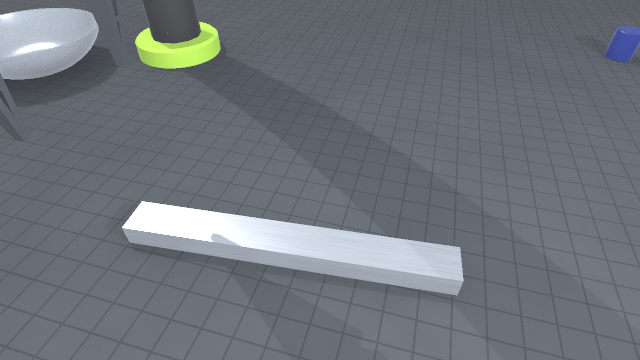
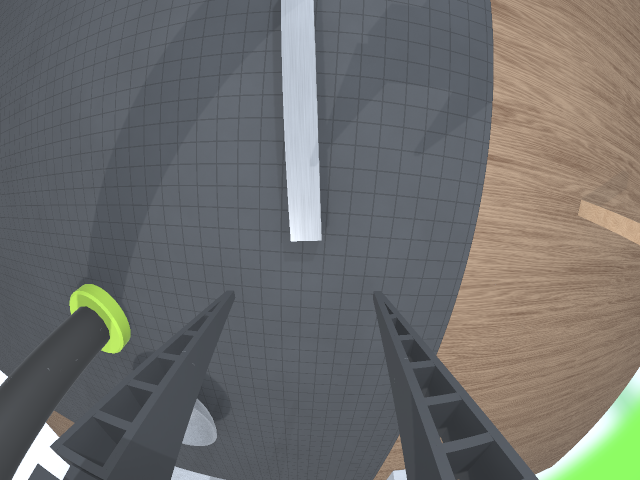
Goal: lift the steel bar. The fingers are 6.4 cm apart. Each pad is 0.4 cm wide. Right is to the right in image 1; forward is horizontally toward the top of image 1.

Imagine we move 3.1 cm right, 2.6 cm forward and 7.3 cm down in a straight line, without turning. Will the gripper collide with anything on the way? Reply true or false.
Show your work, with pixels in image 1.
Path of the gripper's tip: [79, 96] to [193, 177]
Height above the table: 9.7 cm to 2.4 cm
Nothing is in the way.
Answer: false
